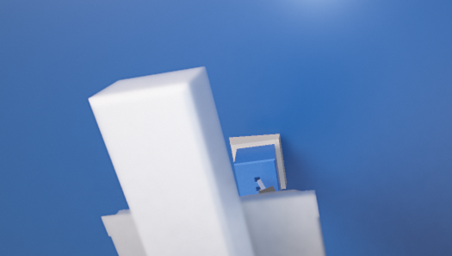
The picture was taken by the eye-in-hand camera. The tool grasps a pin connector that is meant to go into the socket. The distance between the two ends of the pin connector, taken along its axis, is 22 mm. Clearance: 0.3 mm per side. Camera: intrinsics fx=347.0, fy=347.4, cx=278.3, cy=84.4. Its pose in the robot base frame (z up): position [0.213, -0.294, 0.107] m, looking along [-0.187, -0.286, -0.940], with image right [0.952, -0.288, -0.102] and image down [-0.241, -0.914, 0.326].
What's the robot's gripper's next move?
Swing the pin connector's back end 18° to the left and 3° further from the camera, pivoting on its tip. Twist it 3° clockwise, as seen from its back end. Shift the pin connector 0.6 mm to the left. Then slide it straight in.
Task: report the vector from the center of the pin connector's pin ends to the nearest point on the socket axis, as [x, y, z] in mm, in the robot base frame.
[-0.8, -0.3, 0.1]
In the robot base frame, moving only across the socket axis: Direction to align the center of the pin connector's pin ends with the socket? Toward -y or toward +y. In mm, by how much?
-y, 0.3 mm
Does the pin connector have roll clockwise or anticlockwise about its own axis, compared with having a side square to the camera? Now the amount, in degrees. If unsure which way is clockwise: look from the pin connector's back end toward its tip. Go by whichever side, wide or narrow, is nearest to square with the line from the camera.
clockwise, 13°
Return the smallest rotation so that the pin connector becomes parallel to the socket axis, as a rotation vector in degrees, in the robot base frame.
[-3, -18, 0]
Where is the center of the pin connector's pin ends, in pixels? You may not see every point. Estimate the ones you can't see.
(260, 185)
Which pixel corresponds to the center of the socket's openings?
(258, 184)
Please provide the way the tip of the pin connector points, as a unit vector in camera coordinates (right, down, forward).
[-0.34, -0.26, 0.90]
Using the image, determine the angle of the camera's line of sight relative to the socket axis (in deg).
34°
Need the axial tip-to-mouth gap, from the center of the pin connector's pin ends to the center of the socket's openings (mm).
1.4 mm
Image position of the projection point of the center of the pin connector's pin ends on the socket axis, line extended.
(258, 187)
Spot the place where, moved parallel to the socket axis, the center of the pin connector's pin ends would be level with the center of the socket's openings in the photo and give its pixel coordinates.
(260, 183)
